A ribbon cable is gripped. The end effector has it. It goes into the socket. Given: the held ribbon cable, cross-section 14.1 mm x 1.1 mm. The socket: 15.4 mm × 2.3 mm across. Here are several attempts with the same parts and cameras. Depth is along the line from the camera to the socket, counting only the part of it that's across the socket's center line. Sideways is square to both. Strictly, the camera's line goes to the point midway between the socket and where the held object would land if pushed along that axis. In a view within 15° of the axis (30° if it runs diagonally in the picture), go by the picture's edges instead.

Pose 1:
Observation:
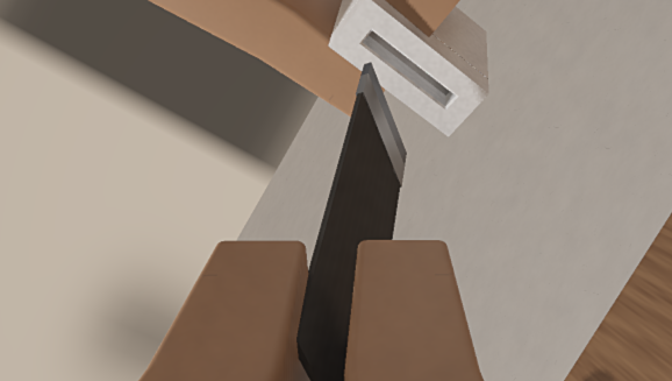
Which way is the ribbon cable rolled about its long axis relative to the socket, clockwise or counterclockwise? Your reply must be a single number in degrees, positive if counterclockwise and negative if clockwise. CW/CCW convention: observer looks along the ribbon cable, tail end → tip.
-32

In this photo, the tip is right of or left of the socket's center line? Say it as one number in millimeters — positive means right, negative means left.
-2.5

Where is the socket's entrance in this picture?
(409, 70)

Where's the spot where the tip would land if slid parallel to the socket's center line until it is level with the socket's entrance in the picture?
(390, 81)

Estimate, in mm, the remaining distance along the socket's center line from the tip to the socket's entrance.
9.0 mm

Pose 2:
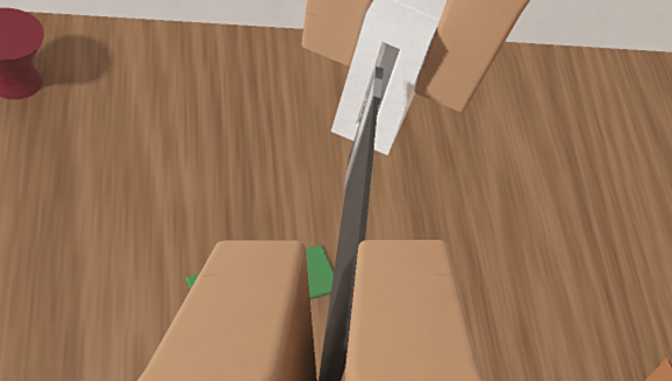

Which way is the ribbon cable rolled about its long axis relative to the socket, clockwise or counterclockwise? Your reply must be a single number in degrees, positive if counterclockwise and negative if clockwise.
2

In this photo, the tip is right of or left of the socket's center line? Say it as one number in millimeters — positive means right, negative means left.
0.1

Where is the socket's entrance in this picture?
(377, 89)

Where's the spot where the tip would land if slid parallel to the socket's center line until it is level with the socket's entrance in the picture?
(378, 88)

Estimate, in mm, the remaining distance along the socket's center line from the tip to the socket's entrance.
6.1 mm

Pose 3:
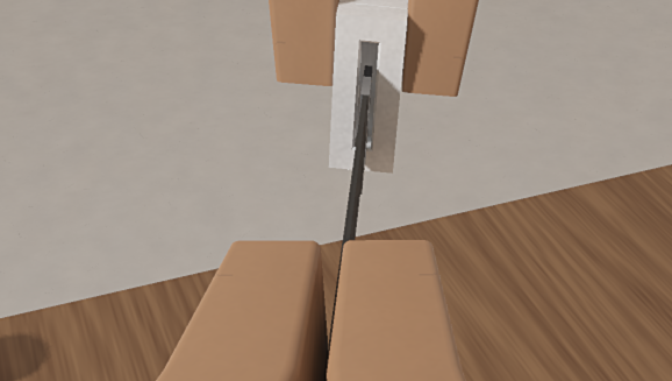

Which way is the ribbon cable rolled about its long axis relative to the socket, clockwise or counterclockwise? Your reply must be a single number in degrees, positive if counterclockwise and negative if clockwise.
0

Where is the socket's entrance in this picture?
(366, 97)

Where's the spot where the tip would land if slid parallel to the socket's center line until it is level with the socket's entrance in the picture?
(365, 113)

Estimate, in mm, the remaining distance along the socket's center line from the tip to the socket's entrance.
0.4 mm

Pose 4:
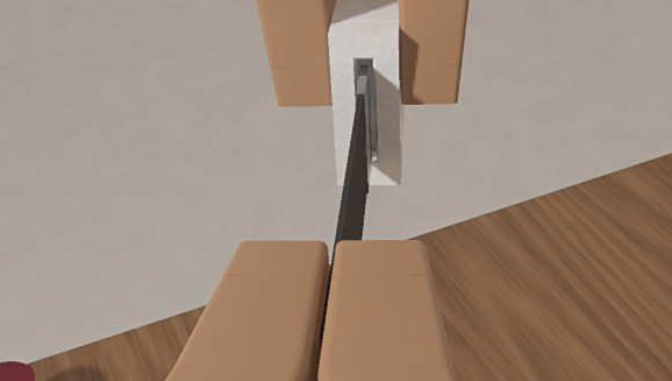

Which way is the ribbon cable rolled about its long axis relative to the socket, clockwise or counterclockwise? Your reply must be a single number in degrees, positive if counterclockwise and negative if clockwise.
0

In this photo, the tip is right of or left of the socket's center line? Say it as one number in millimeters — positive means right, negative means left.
0.0

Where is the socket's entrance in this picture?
(366, 113)

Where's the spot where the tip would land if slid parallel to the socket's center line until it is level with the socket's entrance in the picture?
(366, 113)

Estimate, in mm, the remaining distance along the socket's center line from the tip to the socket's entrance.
0.2 mm

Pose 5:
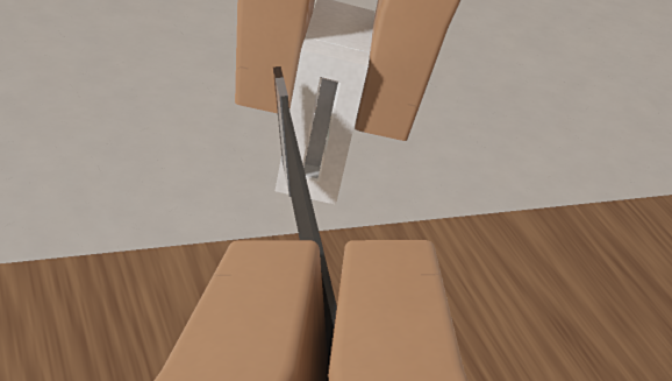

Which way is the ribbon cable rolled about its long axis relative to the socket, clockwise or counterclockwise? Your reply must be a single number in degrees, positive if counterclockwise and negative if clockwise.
14

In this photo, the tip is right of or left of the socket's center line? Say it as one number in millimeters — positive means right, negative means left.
-5.5

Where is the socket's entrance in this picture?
(319, 131)

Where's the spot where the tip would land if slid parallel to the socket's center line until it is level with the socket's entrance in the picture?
(284, 105)

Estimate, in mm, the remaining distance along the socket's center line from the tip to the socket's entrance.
3.6 mm

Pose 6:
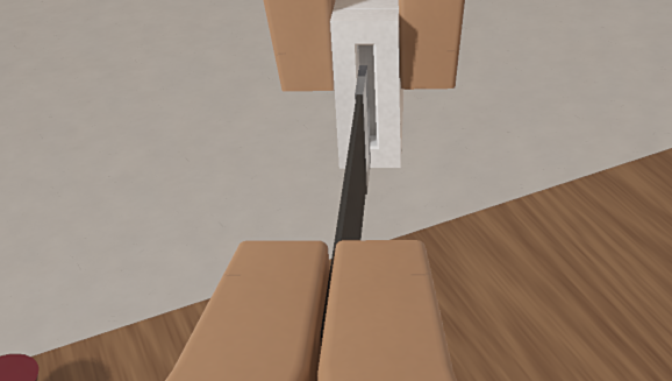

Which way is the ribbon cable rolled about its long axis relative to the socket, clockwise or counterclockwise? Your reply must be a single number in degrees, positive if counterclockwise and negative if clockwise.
0

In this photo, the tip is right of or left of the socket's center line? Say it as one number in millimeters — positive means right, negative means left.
0.0

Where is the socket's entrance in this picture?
(367, 97)

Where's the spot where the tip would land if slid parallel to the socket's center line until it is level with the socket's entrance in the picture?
(367, 97)

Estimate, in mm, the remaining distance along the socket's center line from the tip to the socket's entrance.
5.7 mm

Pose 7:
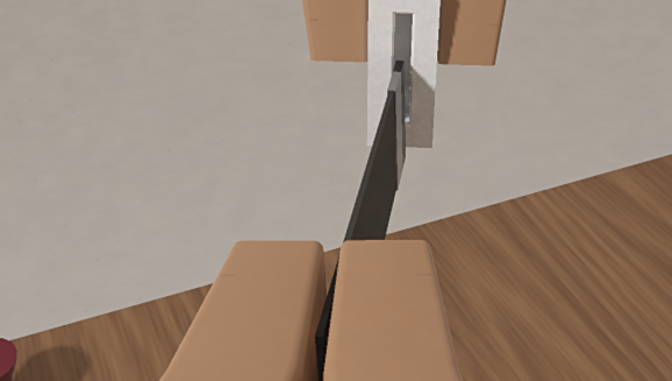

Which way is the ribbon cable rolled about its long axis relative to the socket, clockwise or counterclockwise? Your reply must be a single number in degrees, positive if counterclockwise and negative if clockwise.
3

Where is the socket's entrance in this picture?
(402, 71)

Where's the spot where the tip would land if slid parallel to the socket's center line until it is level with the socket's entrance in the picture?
(401, 108)

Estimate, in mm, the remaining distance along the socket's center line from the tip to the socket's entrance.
0.3 mm
